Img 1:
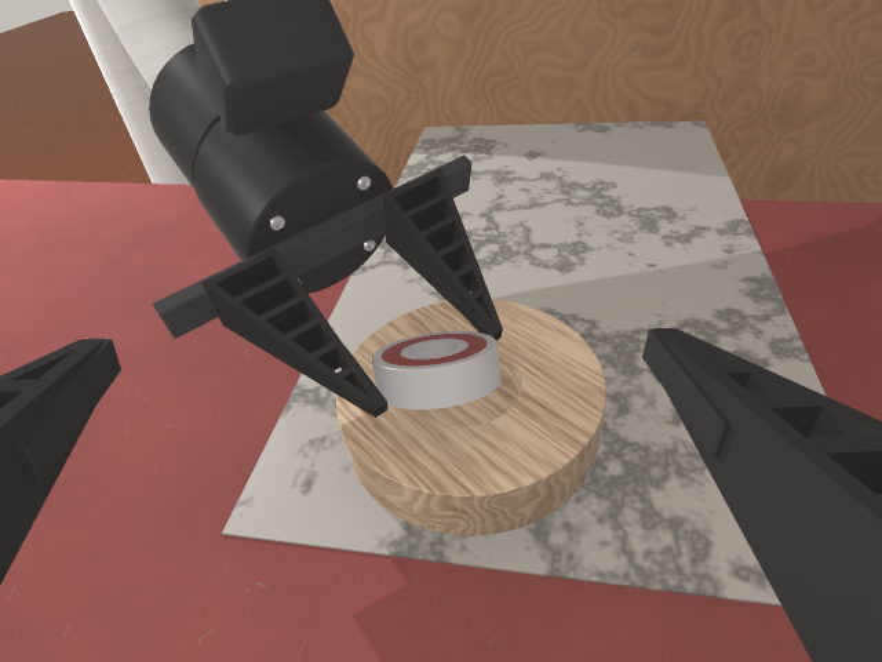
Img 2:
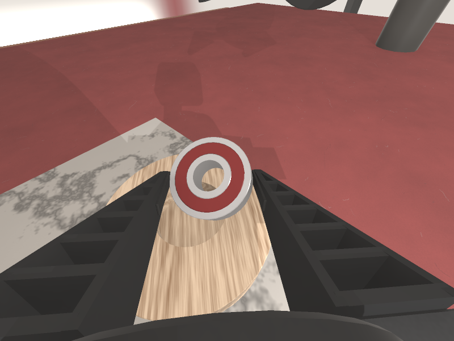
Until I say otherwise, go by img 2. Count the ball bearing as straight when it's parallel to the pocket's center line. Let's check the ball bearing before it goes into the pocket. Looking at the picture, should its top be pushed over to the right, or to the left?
Right

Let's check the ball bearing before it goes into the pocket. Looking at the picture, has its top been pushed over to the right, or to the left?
Left

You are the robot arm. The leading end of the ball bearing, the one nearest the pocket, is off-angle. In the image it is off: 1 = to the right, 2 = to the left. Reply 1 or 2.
1

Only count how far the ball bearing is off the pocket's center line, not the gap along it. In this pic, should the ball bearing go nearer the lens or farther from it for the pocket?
Nearer

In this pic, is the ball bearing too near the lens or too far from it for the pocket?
Too far

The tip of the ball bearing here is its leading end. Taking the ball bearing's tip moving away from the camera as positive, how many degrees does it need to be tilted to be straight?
-20°

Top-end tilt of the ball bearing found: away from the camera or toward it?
The top end is tilted 20° toward the camera.

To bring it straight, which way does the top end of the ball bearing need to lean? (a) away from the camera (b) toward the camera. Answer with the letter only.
a

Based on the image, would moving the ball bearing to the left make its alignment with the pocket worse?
No

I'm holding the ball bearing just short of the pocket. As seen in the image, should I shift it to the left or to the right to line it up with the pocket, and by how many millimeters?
To the left, 16.2 mm
